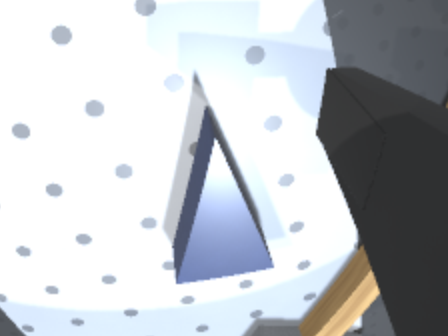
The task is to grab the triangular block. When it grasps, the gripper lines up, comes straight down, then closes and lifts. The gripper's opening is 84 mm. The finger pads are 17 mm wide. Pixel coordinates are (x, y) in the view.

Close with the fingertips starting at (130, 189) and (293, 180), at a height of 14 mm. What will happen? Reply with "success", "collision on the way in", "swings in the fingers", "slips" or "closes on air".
success
